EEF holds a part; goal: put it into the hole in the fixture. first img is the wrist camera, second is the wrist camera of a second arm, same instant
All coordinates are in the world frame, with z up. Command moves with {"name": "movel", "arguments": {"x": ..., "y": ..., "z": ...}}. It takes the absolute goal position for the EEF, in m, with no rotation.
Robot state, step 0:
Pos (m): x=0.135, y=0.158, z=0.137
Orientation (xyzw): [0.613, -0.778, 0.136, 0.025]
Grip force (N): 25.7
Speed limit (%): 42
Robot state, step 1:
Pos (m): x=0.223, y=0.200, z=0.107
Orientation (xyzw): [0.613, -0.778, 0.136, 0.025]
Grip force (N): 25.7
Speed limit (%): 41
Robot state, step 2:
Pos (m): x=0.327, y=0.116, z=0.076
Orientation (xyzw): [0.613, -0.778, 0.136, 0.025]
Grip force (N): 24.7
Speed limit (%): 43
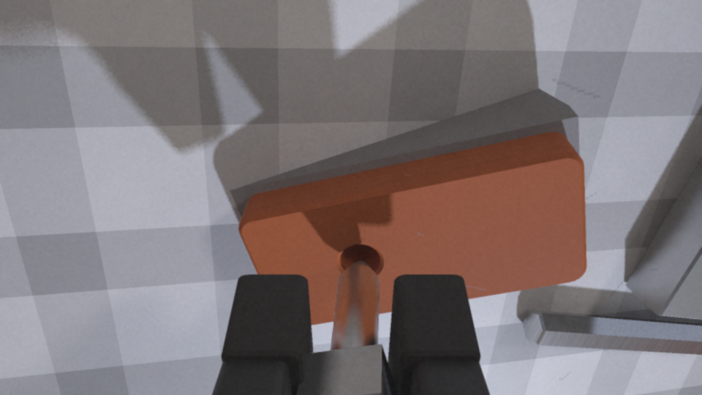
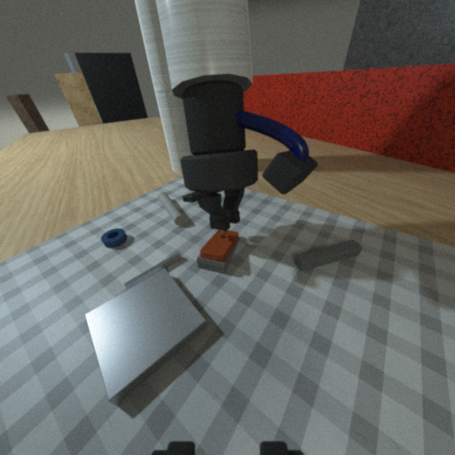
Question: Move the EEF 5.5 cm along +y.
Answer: {"name": "movel", "arguments": {"x": 0.327, "y": 0.171, "z": 0.076}}
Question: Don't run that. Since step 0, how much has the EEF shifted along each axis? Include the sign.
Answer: x=0.192, y=-0.042, z=-0.061
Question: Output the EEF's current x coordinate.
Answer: 0.327
